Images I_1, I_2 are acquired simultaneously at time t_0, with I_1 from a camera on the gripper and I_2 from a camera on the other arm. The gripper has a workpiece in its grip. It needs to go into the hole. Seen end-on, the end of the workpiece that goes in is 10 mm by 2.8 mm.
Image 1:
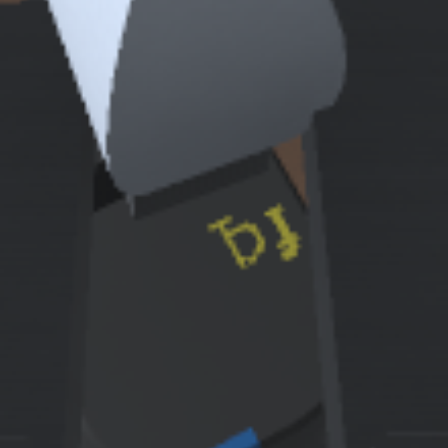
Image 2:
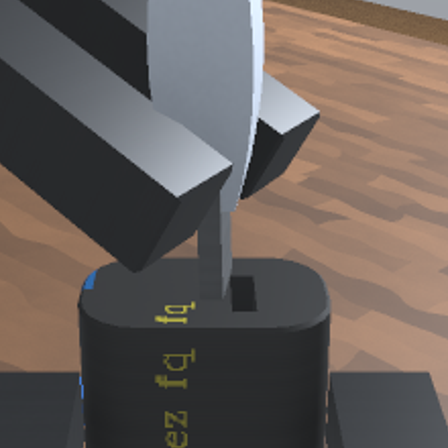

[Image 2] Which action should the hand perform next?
Tilt the workpiece's rear end 3 degrees towards the camera, pivoting on its tip. Turn it 8 degrees counterclockwise, as seen from its rear end. Shift the workpiece 3.3 mm right and 3.1 mm away from the camera. Then push it straight in.
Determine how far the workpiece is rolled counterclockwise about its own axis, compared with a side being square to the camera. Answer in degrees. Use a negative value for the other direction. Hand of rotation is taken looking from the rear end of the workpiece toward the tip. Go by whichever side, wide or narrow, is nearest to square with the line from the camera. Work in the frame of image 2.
-8
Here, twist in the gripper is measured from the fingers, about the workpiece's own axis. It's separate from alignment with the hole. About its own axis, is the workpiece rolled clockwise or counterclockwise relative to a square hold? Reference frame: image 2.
Counterclockwise
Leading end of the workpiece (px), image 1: (195, 178)
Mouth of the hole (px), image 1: (135, 168)
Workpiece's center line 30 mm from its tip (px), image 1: (191, 24)
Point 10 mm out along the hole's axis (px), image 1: (135, 116)
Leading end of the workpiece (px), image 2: (216, 285)
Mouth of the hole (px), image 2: (243, 293)
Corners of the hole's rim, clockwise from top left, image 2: (229, 276), (253, 275), (257, 312), (232, 312)
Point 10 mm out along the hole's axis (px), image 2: (243, 220)
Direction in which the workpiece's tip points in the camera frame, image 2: [0.04, 0.95, 0.30]
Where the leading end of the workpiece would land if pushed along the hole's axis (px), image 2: (216, 303)
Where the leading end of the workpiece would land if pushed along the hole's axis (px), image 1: (194, 190)
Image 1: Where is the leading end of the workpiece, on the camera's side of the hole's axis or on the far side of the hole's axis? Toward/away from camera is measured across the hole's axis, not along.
Camera's side
